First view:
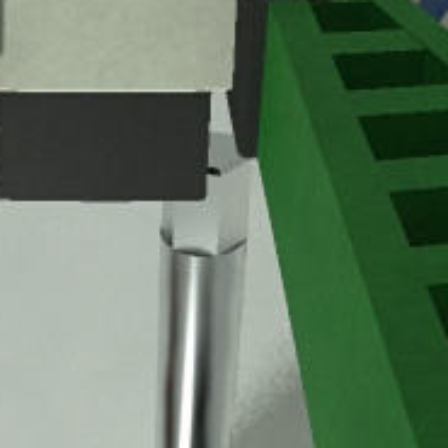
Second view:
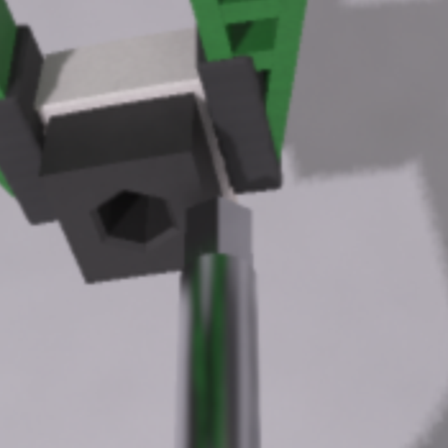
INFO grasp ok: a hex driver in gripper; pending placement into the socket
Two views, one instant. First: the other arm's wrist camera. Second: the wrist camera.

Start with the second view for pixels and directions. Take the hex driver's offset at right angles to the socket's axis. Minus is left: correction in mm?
-10 mm

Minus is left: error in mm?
10 mm

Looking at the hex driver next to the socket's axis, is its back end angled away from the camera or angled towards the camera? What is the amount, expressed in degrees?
0°

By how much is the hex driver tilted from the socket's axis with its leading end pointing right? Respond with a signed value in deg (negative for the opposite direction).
-1

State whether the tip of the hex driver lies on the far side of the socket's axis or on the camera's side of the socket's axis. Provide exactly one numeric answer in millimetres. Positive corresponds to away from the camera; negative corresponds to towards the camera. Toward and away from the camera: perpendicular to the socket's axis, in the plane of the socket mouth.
-2

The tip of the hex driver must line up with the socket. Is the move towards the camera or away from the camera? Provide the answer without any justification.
away

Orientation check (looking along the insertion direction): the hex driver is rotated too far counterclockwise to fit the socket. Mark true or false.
False
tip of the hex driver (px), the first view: [207, 148]
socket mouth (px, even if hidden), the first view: [102, 145]
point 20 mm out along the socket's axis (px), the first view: [102, 305]
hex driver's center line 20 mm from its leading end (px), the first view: [200, 305]
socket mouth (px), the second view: [134, 221]
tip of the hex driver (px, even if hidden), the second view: [218, 219]
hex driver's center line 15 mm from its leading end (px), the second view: [218, 313]
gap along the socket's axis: 1 mm
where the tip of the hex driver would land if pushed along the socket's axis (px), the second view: [218, 214]
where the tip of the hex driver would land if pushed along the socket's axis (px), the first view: [207, 140]

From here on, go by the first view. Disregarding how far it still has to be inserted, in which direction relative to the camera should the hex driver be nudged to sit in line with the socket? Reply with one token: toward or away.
toward
